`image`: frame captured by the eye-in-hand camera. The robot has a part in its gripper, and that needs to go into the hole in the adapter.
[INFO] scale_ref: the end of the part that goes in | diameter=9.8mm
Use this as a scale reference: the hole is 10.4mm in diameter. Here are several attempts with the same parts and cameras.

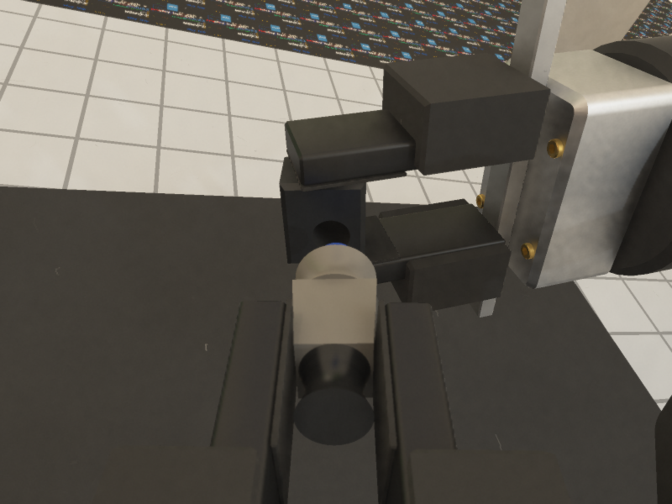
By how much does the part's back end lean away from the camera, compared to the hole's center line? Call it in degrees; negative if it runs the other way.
-8
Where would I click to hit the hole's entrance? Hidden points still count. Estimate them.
(331, 236)
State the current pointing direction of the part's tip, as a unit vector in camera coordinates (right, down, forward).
[0.01, -0.49, 0.87]

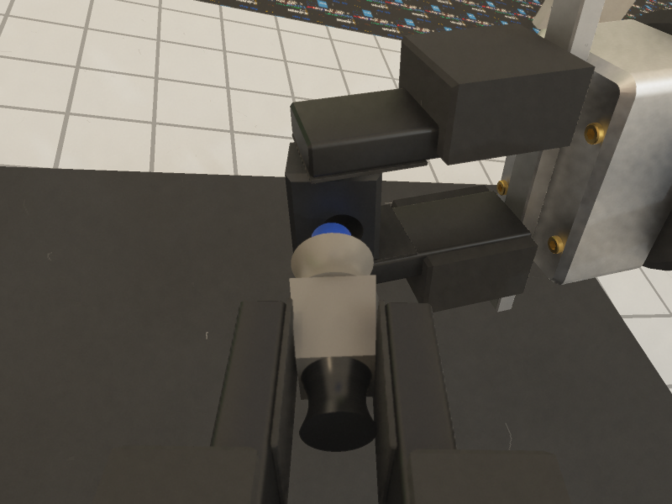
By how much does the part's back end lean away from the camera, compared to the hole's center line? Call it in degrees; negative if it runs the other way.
0
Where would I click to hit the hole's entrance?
(342, 231)
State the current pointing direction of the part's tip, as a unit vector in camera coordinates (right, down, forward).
[-0.03, -0.65, 0.76]

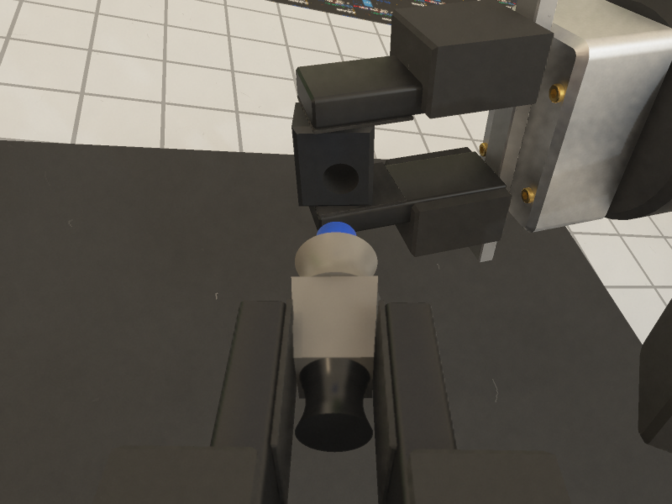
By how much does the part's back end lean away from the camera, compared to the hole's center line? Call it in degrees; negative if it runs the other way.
0
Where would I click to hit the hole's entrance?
(340, 179)
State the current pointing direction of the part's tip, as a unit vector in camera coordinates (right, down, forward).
[0.01, -0.66, 0.75]

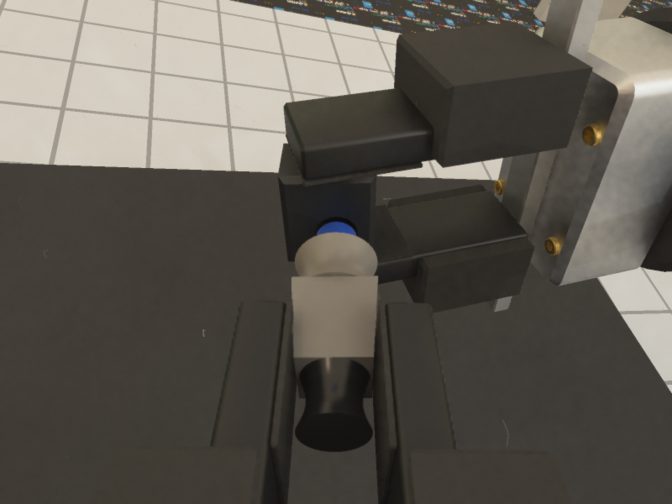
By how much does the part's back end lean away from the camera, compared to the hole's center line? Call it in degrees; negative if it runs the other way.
0
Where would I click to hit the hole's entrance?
(336, 233)
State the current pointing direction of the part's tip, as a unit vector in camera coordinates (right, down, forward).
[0.01, -0.66, 0.75]

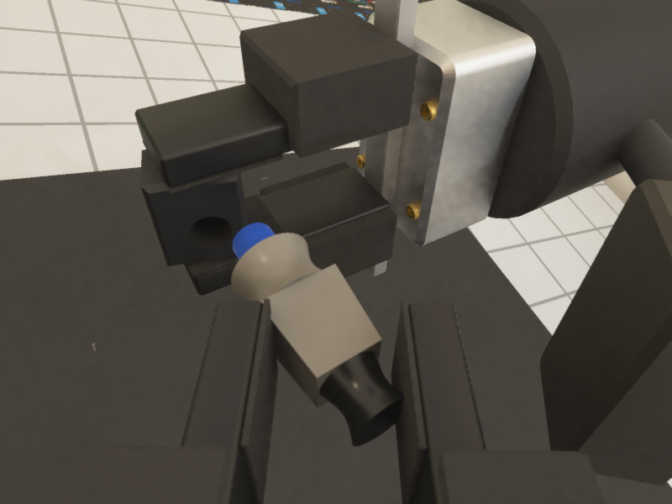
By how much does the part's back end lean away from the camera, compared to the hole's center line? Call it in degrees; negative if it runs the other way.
4
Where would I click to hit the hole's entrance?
(211, 232)
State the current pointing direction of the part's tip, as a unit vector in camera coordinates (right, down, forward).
[-0.55, -0.64, 0.54]

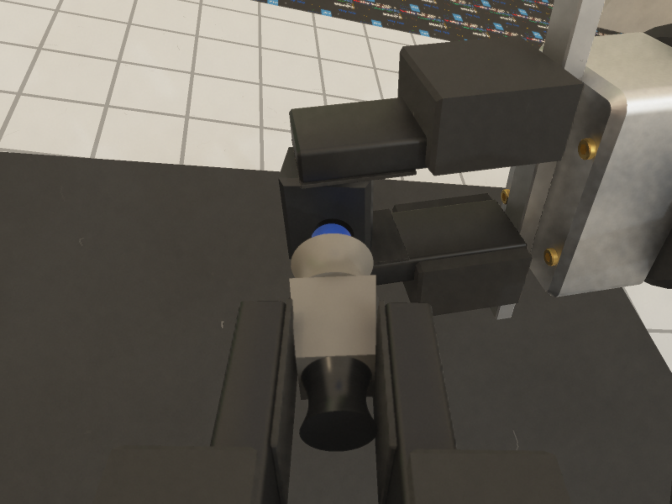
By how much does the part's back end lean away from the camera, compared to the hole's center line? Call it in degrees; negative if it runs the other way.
-2
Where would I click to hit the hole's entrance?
(333, 234)
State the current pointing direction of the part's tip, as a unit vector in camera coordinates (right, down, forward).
[-0.03, -0.65, 0.76]
